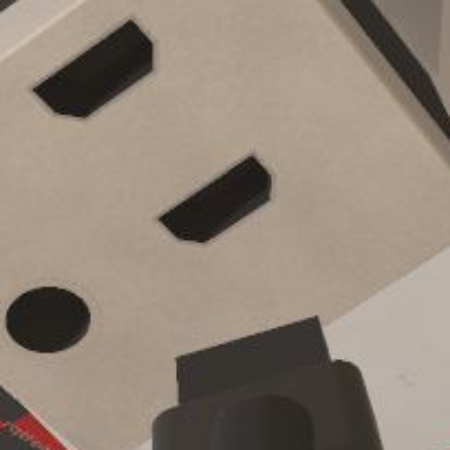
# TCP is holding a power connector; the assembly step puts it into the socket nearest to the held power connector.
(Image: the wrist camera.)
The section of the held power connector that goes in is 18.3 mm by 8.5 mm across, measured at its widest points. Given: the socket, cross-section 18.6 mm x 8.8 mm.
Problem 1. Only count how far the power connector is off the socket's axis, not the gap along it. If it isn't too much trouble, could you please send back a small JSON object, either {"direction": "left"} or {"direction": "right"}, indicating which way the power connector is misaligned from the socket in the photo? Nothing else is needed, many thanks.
{"direction": "right"}
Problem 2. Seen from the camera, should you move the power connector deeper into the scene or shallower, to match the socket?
Deeper
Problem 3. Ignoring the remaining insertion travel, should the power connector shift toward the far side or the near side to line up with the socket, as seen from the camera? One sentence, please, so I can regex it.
It should shift toward the far side.
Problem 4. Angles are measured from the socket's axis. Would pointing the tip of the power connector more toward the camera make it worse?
No
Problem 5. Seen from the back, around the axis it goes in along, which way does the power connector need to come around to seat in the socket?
Counterclockwise
